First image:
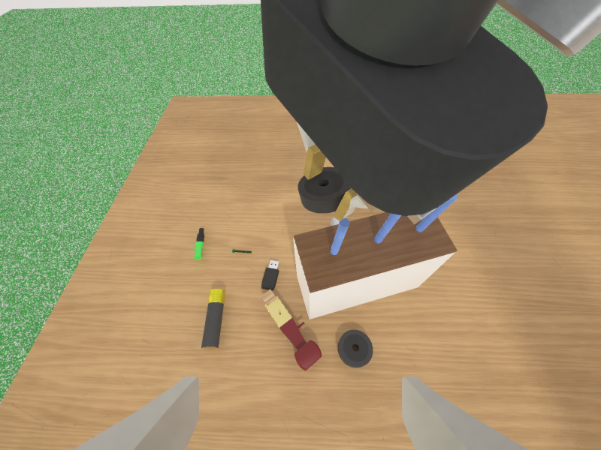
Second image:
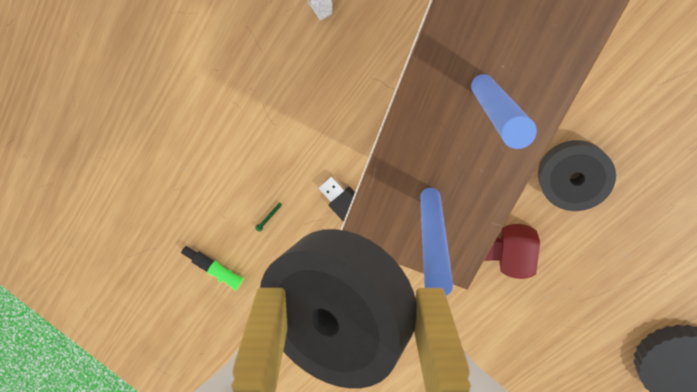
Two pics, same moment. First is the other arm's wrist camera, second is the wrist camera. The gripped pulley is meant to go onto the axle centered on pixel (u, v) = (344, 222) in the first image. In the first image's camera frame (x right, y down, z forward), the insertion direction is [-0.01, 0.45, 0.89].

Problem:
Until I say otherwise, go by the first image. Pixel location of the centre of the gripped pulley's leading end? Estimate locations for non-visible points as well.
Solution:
[325, 196]

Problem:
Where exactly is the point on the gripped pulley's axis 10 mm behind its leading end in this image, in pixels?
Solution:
[324, 185]

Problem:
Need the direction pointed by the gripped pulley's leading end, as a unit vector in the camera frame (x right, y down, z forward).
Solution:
[0.19, 0.67, 0.72]

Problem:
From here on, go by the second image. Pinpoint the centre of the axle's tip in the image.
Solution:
[438, 285]

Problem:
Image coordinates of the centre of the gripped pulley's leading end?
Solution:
[348, 294]

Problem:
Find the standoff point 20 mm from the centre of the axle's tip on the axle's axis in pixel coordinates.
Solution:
[443, 337]

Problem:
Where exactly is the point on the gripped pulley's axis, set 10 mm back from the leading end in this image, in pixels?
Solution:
[329, 316]

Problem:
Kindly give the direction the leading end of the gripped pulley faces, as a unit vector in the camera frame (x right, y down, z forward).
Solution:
[0.45, -0.36, 0.82]

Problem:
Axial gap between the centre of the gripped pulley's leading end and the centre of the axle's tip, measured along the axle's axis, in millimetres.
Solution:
6.2 mm

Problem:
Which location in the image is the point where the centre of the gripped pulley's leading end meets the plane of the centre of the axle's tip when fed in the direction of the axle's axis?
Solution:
[351, 280]

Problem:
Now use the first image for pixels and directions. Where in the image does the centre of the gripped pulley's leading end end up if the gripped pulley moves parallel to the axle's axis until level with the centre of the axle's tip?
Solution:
[325, 200]

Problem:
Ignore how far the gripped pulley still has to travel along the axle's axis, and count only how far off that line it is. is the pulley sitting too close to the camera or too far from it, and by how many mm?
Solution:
too far from the camera, 14.1 mm

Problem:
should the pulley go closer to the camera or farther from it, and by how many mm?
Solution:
closer to the camera, 14.1 mm

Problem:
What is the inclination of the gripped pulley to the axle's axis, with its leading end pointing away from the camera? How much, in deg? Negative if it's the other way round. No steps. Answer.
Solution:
-12
